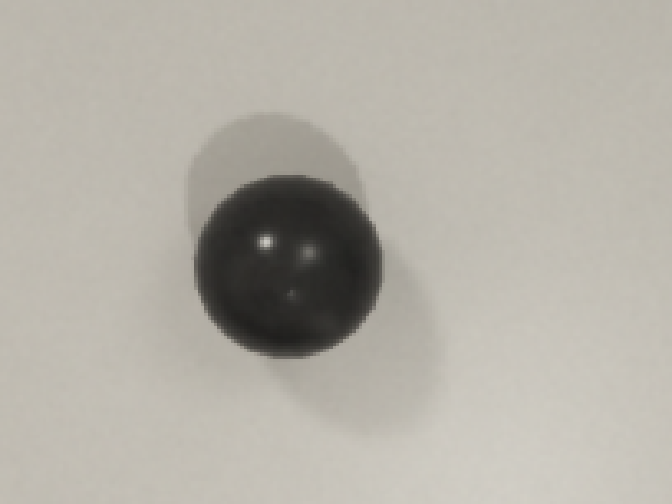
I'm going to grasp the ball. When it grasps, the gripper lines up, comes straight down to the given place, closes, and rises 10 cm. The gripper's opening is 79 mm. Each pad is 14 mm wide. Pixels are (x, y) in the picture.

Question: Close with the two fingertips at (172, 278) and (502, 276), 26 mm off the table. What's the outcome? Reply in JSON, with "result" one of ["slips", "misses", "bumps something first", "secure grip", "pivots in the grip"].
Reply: {"result": "secure grip"}
